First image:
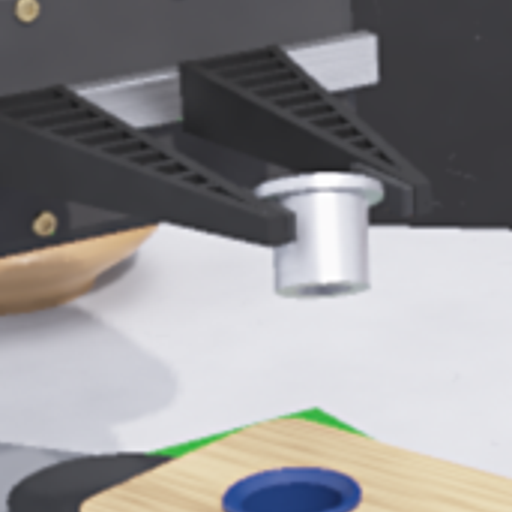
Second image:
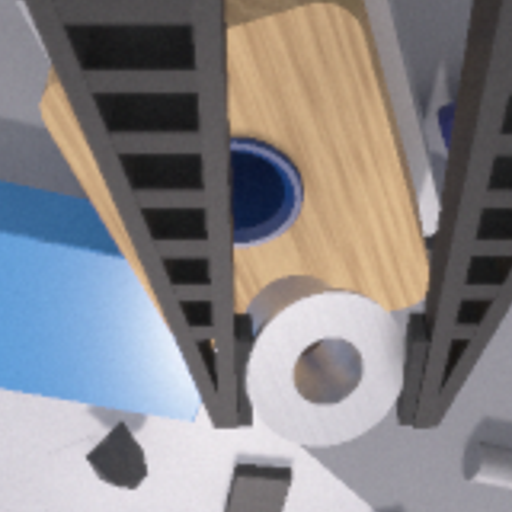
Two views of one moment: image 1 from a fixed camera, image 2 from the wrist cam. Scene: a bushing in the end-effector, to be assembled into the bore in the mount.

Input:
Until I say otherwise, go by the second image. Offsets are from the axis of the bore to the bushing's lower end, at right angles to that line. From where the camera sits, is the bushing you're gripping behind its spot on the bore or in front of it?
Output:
In front

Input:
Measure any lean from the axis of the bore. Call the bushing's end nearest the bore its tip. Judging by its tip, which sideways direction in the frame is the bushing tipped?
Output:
Left

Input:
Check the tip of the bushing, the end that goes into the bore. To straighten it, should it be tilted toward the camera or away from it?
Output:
Toward the camera

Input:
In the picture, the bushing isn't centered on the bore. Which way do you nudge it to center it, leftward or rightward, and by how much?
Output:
Leftward, 10.2 mm

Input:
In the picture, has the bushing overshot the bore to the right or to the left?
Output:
It has overshot to the right.
